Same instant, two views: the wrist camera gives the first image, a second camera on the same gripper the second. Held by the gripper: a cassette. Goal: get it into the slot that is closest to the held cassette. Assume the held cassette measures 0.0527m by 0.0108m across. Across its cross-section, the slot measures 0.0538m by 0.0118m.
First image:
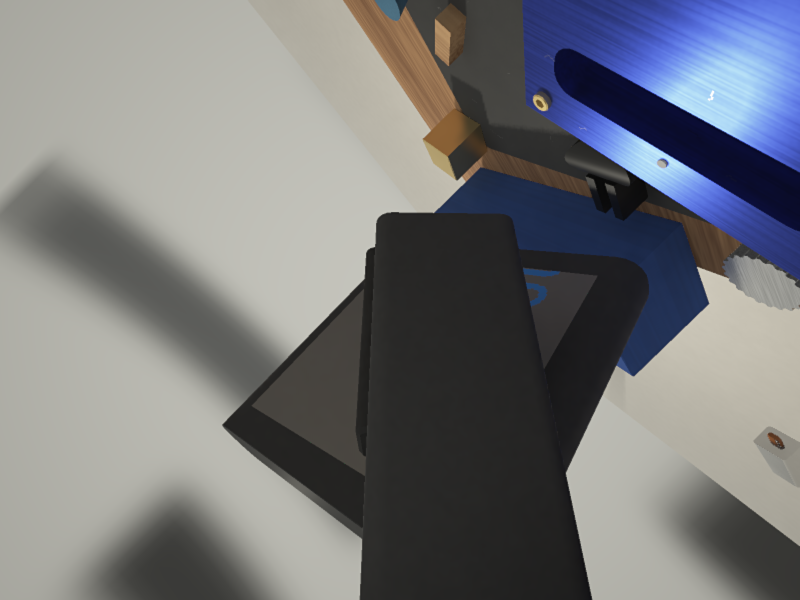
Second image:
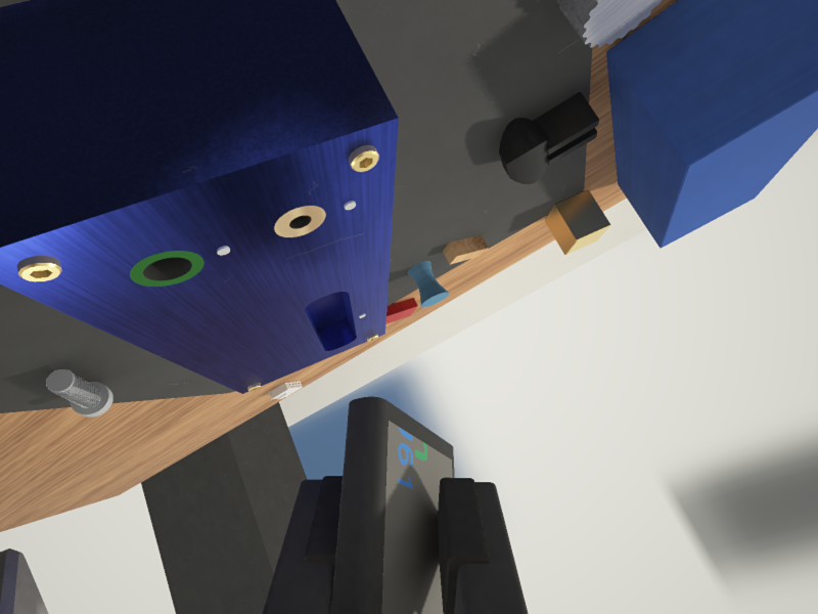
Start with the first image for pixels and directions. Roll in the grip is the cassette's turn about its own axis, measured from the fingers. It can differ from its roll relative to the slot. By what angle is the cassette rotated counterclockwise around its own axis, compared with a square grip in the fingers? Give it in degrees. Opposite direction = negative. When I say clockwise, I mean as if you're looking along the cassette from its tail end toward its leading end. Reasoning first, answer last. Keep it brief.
Across its leading end, its midline runs from x=401, y=257 to x=648, y=286
Square in the fingers, that would run from x=391, y=212 to x=632, y=337
So it's rolled about 28° counterclockwise
Answer: 28
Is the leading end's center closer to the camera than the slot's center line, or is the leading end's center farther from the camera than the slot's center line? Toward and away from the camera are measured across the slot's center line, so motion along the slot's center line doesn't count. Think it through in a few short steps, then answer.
The first image: leading end at x=500, y=268, slot at x=676, y=134
The second image: leading end at x=407, y=428, slot at x=335, y=326
Let g be the gap along the axis, d the offset away from the first image's camera, and s the offset downward in the first image
s ≈ -4.8 mm
In the first image it looks 34.8 mm out along the axis: 0.82 g + 0.57 d + 0.02 s = 34.8
In the second image it looks 8.0 mm across the axis (right is positive): 0.96 d + 0.29 s = 8.0
Solving: g = 35.8 mm, d = 9.8 mm
Answer: Farther
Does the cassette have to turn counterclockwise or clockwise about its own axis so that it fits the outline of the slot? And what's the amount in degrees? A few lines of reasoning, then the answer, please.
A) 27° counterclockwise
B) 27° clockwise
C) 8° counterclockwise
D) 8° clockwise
Across its leading end, its midline runs from x=401, y=257 to x=648, y=286
Matched to the slot, that would run from x=391, y=214 to x=633, y=336
So it's rolled about 27° counterclockwise
Answer: B
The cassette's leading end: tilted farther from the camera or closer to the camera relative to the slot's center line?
Farther
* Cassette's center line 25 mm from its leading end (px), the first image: x=430, y=361
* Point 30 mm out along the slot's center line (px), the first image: x=550, y=256
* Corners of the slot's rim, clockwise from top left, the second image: x=302, y=305, x=347, y=287, x=357, y=340, x=326, y=353
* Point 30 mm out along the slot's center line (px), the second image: x=374, y=420
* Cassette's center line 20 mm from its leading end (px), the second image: x=406, y=500
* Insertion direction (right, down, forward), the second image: [-0.41, -0.87, 0.26]
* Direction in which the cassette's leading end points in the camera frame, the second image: [0.01, -0.84, 0.55]
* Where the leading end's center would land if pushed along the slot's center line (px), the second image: x=361, y=322
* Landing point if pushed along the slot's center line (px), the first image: x=630, y=141
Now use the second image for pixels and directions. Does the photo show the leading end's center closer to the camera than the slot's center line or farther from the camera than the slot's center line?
Farther
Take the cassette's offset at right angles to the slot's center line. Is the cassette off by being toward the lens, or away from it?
Away from the lens, 7.7 mm.
